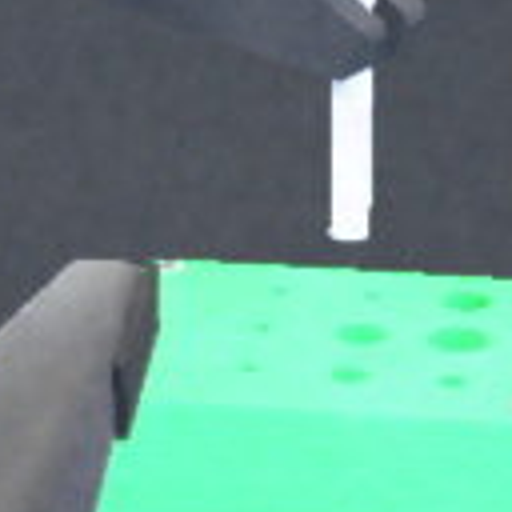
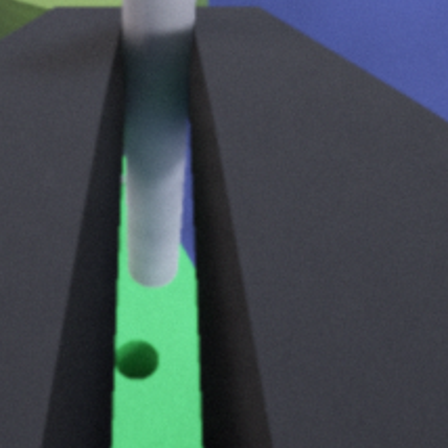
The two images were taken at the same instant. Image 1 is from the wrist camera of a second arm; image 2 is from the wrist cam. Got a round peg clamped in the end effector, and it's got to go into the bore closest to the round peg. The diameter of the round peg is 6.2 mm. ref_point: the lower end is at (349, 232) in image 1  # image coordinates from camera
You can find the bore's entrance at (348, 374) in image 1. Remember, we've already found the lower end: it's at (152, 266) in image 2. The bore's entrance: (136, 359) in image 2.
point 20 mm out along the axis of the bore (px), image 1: (349, 266)
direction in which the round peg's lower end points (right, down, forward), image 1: [-0.02, 0.92, 0.40]
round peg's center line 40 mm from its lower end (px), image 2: (157, 45)
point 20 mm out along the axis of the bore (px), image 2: (134, 301)
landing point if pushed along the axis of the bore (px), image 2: (153, 351)
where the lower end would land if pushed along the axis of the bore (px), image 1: (347, 381)
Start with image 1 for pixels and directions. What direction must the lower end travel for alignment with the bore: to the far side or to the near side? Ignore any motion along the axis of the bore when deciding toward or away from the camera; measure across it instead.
far side
